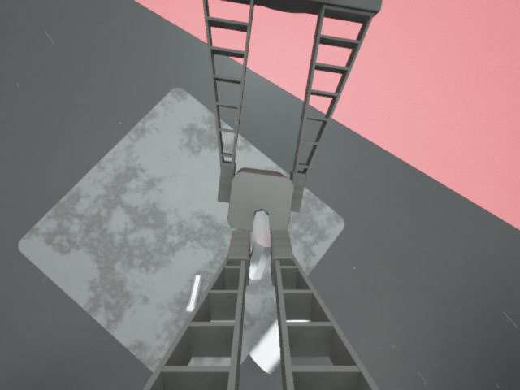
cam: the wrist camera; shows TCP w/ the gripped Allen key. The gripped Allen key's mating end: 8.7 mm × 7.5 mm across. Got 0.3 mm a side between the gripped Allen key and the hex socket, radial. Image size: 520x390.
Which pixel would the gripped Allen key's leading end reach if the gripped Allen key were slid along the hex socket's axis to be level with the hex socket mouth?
(261, 216)
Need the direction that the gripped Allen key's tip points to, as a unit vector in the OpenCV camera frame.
[0.00, -0.33, 0.94]
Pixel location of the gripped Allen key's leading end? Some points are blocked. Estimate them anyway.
(261, 216)
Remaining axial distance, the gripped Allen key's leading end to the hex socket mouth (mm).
Hard to tell from nearly end-on: about 0 to 6 mm. A look from the side would help.
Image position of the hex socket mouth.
(260, 216)
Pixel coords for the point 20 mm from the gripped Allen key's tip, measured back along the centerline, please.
(261, 232)
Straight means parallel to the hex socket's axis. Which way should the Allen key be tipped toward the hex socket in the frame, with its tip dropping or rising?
dropping
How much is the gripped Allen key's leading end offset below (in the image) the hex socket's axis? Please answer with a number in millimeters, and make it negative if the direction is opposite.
0.0
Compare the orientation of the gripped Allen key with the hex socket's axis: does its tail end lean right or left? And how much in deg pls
left, 1.5°
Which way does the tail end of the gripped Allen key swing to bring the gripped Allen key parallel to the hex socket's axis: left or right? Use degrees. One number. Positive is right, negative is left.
1.5
